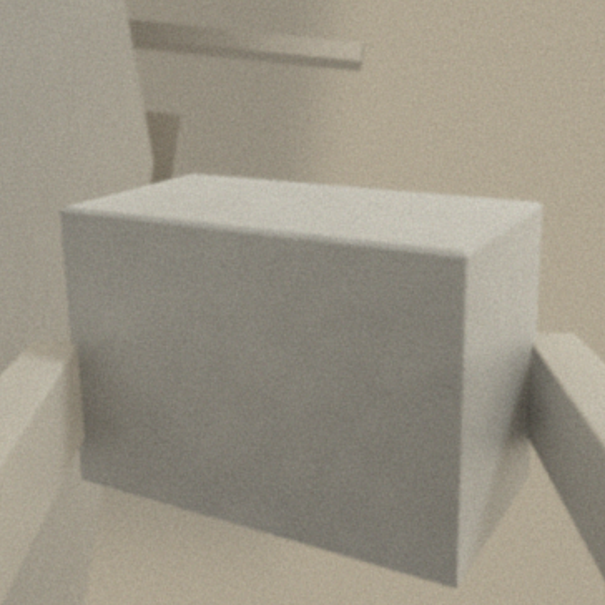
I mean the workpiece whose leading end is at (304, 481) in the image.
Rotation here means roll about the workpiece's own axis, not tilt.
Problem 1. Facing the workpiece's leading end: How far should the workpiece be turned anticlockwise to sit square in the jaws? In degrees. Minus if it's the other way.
-29

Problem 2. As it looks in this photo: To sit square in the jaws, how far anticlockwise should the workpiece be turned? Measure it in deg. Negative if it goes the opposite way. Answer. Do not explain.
+29
